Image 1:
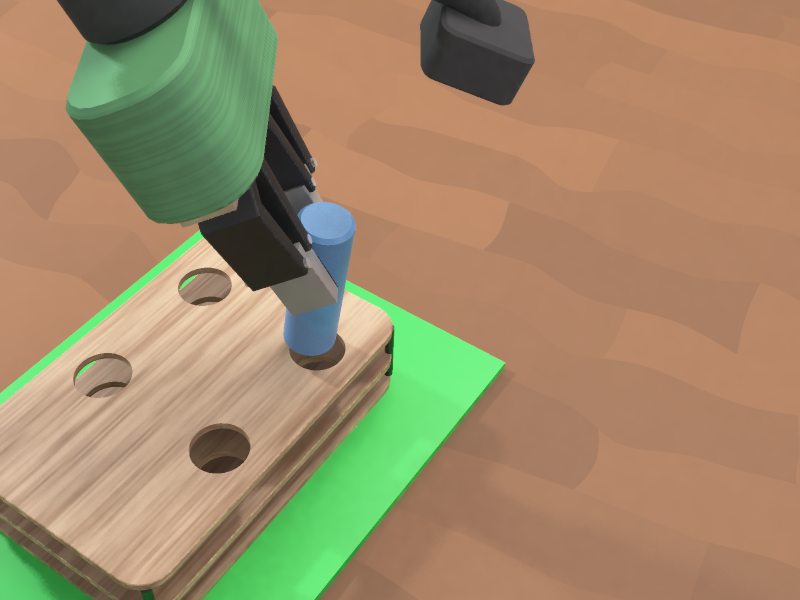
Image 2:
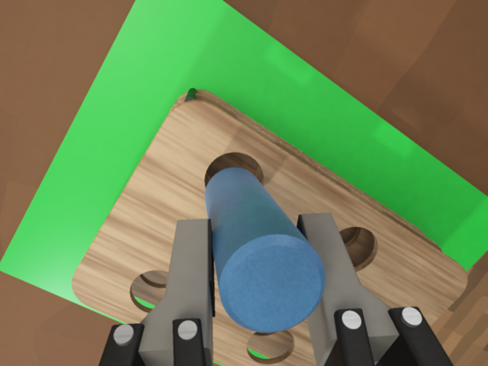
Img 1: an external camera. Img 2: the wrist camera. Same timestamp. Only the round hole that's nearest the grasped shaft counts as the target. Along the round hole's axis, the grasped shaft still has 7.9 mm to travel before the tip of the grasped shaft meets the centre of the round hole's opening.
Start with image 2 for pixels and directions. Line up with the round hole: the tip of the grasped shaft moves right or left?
right
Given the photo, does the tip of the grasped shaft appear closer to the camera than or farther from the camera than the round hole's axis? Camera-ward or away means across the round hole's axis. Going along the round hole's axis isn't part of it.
farther
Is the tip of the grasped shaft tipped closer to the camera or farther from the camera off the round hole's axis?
farther
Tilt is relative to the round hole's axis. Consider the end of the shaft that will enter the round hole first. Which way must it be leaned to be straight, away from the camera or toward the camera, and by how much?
Toward the camera, 6°
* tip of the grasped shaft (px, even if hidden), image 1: (309, 337)
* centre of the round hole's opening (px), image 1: (317, 348)
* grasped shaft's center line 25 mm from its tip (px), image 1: (313, 306)
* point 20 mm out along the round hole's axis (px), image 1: (316, 323)
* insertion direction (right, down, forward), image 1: [-0.03, 0.69, 0.73]
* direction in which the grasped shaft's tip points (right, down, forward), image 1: [-0.15, 0.64, 0.75]
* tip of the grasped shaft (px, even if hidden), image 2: (233, 194)
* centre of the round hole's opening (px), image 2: (234, 180)
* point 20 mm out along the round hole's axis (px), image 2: (237, 196)
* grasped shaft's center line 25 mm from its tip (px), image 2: (240, 211)
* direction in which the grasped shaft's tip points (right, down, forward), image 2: [-0.13, -0.24, 0.96]
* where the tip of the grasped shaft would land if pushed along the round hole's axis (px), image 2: (232, 188)
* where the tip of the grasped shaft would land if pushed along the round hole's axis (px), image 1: (309, 346)
